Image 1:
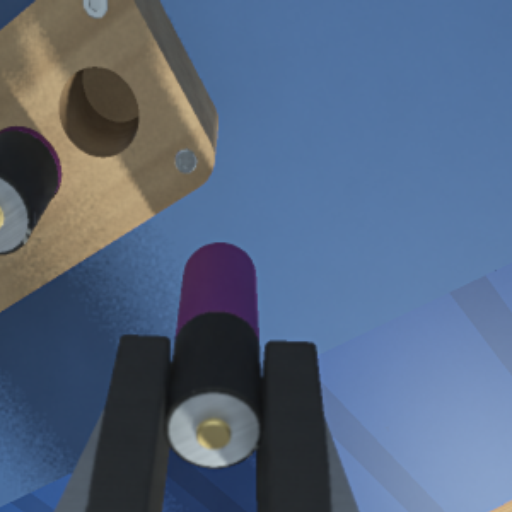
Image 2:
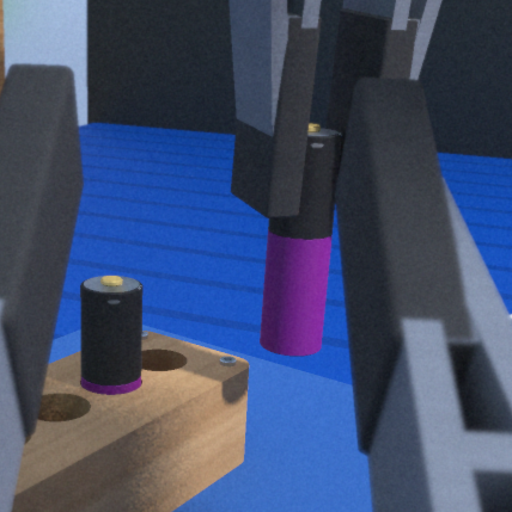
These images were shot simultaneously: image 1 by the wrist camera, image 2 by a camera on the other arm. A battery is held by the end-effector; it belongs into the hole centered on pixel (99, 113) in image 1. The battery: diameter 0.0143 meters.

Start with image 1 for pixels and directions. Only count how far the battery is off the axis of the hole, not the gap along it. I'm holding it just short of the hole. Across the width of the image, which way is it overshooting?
To the right.
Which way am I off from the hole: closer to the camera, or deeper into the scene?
Deeper into the scene.
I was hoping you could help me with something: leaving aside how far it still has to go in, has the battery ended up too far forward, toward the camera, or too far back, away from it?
back
